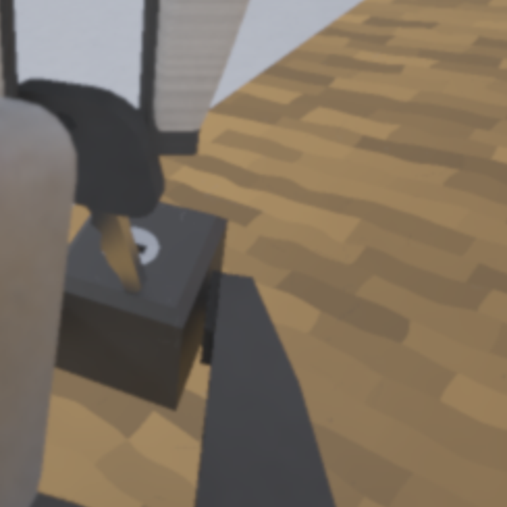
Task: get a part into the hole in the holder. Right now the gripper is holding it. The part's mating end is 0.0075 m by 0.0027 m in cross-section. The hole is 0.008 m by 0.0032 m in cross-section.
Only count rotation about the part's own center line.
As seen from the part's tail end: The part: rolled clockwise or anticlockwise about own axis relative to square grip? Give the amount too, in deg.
30.3 degrees clockwise

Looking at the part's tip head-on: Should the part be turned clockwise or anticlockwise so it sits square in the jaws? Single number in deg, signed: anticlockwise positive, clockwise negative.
-30.3

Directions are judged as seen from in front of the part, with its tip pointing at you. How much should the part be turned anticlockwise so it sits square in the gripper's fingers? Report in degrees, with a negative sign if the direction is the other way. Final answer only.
-30.3

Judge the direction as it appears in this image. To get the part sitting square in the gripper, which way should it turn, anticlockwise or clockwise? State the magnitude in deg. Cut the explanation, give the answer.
30.3 degrees anticlockwise
